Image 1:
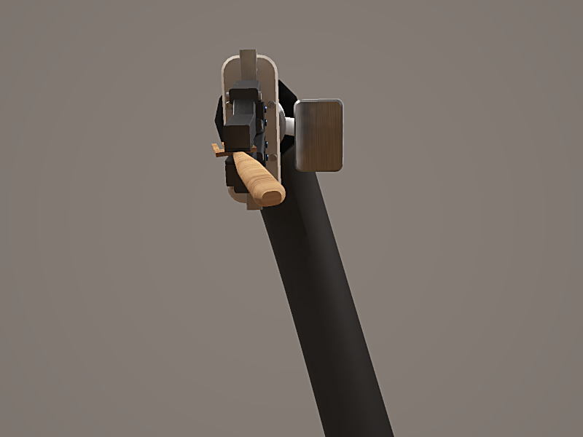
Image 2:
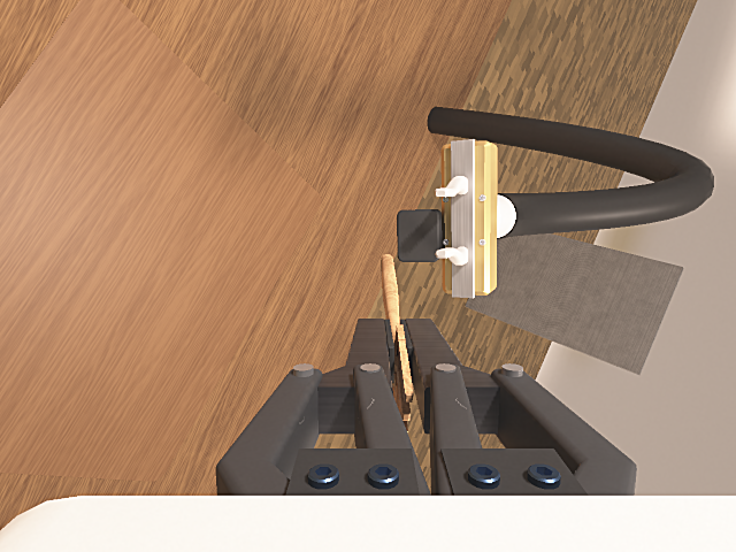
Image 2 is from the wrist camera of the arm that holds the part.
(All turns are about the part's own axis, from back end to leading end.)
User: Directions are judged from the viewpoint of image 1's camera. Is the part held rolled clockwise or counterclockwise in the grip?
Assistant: Counterclockwise

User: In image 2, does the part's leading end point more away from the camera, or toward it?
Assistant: Away
